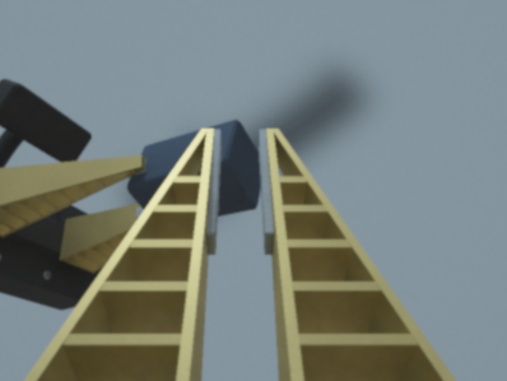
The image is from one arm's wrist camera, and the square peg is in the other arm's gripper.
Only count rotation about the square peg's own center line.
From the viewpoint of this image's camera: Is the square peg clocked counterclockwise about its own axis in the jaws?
No

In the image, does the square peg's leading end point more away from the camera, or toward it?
Toward
